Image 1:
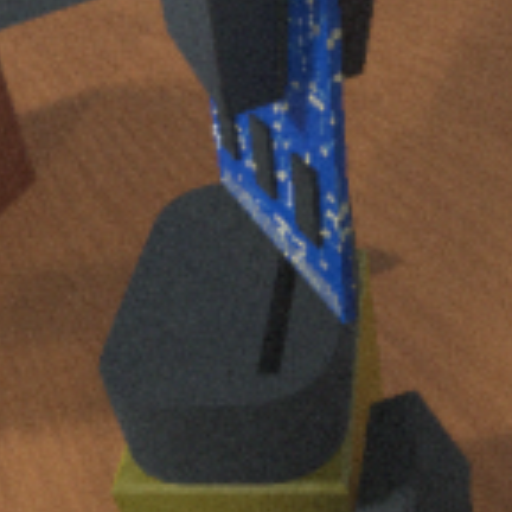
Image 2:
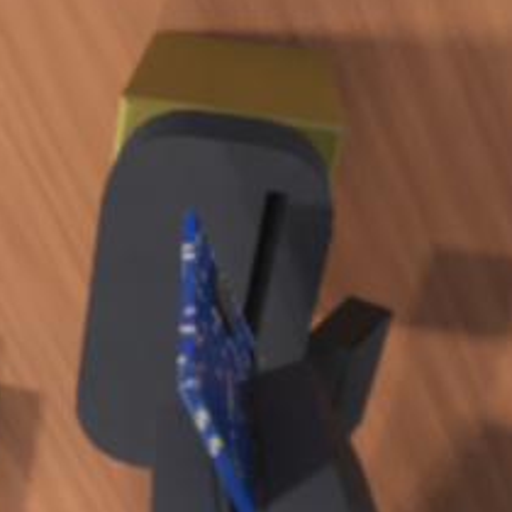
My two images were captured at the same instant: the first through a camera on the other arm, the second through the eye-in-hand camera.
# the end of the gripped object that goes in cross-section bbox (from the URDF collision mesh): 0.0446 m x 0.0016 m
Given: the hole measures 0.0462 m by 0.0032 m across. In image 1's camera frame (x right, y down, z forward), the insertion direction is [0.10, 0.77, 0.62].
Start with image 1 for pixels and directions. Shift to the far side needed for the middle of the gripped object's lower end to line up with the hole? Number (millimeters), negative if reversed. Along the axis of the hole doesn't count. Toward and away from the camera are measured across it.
-1.2
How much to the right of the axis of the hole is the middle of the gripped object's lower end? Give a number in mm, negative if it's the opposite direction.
-0.2
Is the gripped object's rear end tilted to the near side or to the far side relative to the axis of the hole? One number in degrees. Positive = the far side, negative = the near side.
-1
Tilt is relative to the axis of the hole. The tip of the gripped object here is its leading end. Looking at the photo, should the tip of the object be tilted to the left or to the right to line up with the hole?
To the right.
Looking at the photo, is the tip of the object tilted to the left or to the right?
To the left.
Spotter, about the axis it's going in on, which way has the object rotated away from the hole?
Counterclockwise
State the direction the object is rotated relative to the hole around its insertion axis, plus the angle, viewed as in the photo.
counterclockwise, 32°
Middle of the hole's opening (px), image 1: (287,273)
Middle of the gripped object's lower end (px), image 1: (280,243)
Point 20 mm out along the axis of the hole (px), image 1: (267,161)
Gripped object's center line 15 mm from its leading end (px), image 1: (271,157)
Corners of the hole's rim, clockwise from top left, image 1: (293,195), (311,194), (279,375), (256,376)
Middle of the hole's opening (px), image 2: (249,331)
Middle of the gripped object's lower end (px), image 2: (247,337)
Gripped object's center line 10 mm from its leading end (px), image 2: (249,367)
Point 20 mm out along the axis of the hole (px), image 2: (247,389)
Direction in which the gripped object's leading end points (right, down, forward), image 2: [0.15, -0.43, 0.89]
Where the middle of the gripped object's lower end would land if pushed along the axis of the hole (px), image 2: (247,324)
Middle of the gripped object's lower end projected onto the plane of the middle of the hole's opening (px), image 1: (284,269)
